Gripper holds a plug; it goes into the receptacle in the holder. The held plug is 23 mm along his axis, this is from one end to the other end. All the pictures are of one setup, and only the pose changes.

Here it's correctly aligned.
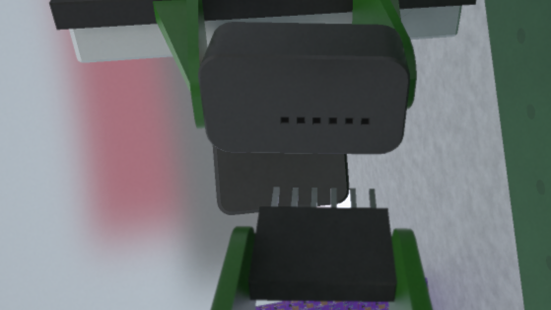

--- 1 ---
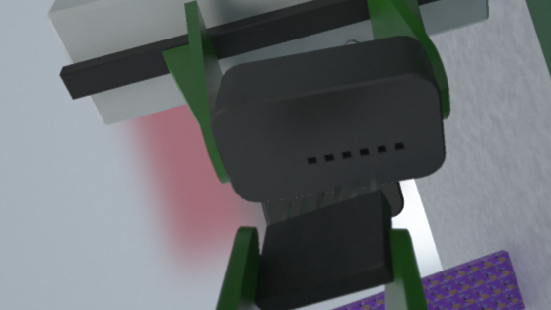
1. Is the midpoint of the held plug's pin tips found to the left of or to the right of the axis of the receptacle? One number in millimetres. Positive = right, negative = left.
-5
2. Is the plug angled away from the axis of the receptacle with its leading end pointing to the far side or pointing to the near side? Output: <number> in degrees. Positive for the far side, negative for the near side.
1.0
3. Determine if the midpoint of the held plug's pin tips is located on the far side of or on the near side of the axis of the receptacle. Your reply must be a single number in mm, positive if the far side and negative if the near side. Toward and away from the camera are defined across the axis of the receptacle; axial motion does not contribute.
1
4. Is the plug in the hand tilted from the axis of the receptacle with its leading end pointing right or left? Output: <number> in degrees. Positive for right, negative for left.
4.3
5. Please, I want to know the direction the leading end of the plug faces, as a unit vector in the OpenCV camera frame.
[0.05, -0.56, 0.82]

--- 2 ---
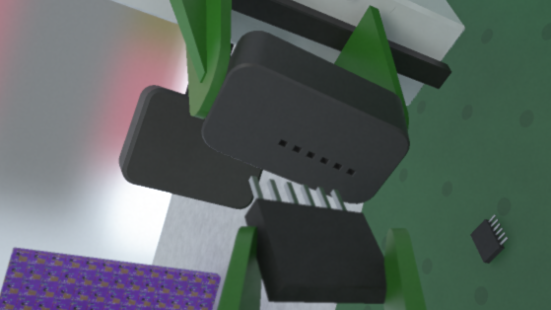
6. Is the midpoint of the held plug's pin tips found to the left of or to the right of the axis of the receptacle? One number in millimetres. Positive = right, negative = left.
-4
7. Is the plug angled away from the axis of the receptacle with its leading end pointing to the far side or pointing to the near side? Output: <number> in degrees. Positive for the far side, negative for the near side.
-7.4
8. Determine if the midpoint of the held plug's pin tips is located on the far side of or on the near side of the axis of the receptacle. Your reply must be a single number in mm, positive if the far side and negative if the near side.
-12
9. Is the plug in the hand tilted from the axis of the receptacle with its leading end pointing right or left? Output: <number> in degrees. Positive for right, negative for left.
-19.5
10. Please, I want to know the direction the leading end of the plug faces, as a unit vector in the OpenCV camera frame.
[-0.33, -0.65, 0.69]

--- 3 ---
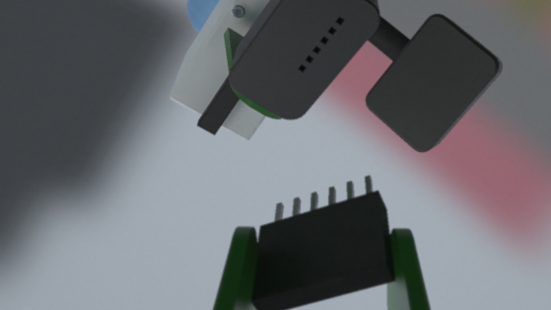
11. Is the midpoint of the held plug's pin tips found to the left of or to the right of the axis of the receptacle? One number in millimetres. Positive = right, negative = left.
1
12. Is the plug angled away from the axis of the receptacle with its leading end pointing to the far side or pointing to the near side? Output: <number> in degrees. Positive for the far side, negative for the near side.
1.7
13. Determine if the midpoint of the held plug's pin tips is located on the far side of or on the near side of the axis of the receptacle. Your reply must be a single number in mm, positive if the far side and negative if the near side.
1
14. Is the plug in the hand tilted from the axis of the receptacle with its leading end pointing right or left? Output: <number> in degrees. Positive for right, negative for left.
0.2
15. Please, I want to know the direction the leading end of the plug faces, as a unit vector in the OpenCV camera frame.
[0.00, -0.54, 0.84]

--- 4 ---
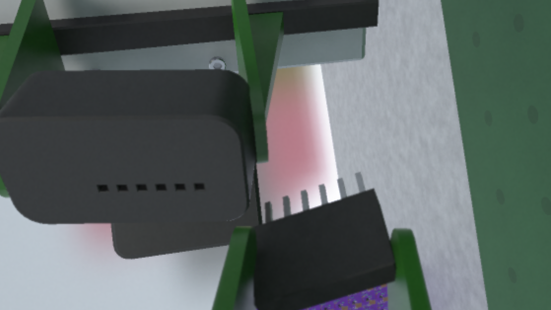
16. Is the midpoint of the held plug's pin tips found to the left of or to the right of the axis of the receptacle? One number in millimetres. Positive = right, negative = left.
29
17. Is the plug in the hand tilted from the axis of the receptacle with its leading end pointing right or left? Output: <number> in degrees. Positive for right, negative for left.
-5.5
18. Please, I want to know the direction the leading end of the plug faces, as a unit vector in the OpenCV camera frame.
[-0.13, -0.58, 0.80]

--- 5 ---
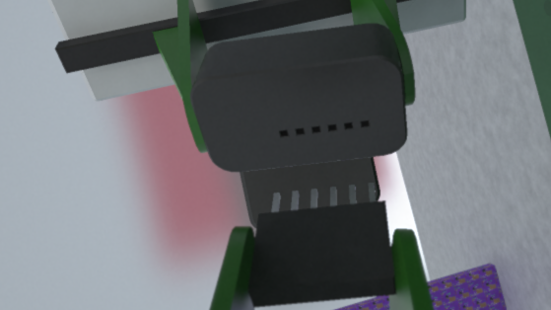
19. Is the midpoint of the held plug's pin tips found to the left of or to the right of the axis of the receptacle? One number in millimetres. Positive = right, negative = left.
0
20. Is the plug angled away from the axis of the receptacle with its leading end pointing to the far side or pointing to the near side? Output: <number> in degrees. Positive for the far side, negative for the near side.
-0.1
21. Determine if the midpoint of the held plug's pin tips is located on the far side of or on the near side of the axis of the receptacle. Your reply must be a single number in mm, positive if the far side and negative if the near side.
0
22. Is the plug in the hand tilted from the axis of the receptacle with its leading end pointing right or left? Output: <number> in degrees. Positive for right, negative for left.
0.2
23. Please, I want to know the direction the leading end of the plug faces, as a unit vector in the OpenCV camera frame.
[0.00, -0.57, 0.82]

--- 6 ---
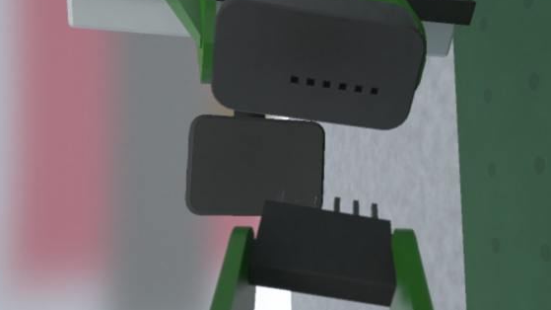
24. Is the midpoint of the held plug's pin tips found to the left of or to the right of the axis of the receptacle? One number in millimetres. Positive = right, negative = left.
-2
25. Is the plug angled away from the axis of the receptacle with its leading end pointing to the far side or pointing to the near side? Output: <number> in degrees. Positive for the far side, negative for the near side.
1.2
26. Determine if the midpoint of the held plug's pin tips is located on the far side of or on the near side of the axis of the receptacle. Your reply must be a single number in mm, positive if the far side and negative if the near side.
12
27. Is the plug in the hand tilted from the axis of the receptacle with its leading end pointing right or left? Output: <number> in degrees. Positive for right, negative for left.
3.3
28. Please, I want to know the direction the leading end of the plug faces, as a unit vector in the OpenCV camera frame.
[0.03, -0.45, 0.89]

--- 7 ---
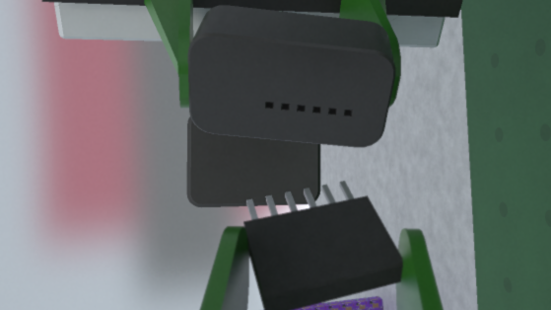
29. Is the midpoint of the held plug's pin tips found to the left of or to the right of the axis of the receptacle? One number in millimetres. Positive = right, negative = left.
-1
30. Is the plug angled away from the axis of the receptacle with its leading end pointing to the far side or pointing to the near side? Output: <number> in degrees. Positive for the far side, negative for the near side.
-0.2
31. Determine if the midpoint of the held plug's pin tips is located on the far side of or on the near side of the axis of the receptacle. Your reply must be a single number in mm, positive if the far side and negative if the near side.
2
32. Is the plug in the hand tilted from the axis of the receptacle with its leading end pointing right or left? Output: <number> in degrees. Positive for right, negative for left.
-18.1
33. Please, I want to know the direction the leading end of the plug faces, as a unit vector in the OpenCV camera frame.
[-0.32, -0.54, 0.78]
